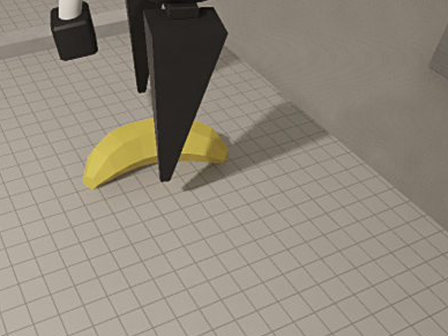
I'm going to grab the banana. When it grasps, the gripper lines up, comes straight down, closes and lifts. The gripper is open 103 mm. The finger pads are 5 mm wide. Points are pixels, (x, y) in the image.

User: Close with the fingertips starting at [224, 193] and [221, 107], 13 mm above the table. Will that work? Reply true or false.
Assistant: false
